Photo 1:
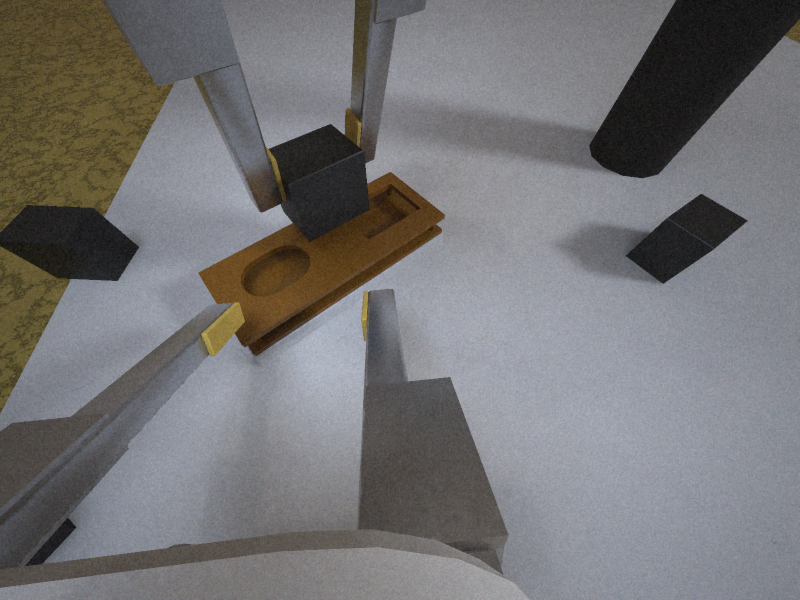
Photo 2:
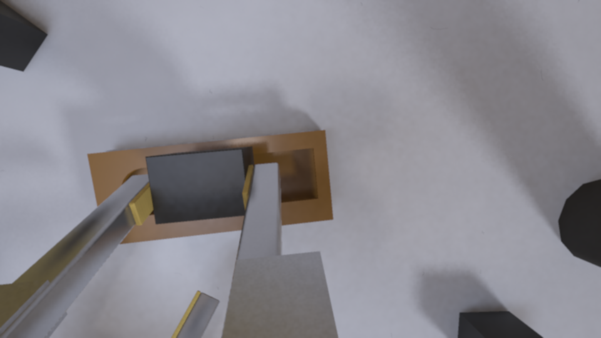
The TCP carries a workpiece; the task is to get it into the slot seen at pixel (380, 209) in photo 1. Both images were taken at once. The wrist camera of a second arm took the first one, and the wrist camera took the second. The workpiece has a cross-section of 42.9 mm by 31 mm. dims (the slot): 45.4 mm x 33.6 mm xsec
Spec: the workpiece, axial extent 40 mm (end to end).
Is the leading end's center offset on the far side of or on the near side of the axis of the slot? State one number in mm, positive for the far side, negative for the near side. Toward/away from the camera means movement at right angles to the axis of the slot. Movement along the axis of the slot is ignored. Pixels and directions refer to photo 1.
-12

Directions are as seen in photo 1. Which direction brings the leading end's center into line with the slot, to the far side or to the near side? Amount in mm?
Far side, 12 mm

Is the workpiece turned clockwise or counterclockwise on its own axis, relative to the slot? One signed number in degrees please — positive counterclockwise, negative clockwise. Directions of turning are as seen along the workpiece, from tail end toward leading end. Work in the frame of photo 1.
-0.9

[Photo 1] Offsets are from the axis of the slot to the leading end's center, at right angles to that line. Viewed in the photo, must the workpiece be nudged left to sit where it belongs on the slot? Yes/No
No
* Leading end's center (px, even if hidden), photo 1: (327,211)
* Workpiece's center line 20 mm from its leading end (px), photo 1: (320,184)
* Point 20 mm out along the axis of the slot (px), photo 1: (379,185)
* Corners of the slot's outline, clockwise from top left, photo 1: (339,211), (390,183), (420,208), (369,239)
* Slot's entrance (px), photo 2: (281,177)
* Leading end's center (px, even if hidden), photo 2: (218,175)
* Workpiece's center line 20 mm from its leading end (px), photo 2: (209,180)
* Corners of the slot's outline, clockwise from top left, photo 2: (242,155), (313,147), (318,198), (249,206)
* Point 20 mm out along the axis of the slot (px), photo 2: (280,181)
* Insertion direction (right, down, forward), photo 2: [-0.06, -0.12, 0.99]
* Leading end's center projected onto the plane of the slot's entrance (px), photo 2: (224,172)
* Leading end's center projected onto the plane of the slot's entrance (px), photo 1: (331,228)

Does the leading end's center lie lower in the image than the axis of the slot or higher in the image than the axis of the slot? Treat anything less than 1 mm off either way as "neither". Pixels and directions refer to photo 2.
Higher

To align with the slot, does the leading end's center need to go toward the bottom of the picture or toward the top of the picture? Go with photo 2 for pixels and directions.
Down
